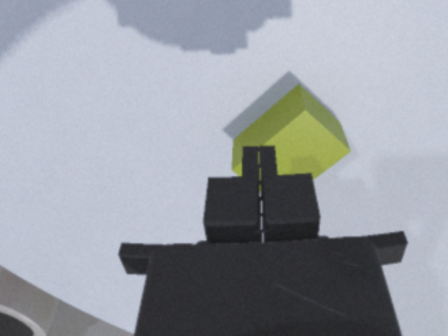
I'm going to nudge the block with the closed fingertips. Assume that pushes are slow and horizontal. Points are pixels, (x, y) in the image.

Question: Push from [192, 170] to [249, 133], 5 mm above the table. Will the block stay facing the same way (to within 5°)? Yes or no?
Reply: No

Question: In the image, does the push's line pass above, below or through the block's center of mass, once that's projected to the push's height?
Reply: Above it

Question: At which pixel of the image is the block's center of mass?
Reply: [289, 145]
